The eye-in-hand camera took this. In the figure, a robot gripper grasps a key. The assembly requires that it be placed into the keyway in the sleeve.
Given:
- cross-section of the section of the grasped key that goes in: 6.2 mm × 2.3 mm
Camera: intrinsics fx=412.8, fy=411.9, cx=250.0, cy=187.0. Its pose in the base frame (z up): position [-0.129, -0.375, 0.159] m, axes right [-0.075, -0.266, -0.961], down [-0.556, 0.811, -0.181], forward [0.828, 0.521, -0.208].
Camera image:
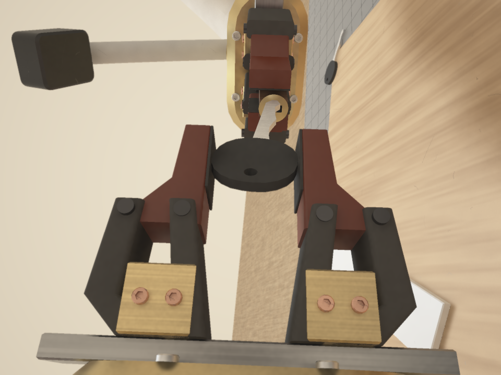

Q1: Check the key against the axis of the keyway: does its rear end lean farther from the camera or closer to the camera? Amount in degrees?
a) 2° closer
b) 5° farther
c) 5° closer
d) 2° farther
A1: d
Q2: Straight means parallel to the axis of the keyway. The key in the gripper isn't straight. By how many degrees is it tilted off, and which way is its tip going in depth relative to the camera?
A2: 2°, tip toward the camera
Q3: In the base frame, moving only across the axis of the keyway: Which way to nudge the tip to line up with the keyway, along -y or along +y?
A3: +y
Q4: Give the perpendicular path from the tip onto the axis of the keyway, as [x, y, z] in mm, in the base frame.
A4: [-0.1, 4.1, -0.9]
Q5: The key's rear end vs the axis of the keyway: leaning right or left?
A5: Left
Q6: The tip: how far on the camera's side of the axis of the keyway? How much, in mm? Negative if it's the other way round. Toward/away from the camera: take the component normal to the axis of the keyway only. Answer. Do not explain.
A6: 4.2
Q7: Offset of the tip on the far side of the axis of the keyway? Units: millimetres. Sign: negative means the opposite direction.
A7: -4.2
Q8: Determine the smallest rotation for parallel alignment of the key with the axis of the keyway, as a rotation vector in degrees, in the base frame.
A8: [0, -8, 5]
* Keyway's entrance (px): [273, 108]
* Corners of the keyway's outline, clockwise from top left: [265, 104], [282, 105], [281, 112], [264, 111]
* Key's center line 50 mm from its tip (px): [252, 169]
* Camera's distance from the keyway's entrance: 17.3 cm
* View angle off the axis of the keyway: 22°
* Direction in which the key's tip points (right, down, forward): [0.18, -0.57, 0.81]
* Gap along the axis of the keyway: 4.4 mm
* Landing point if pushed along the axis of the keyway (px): [274, 98]
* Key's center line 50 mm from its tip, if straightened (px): [280, 164]
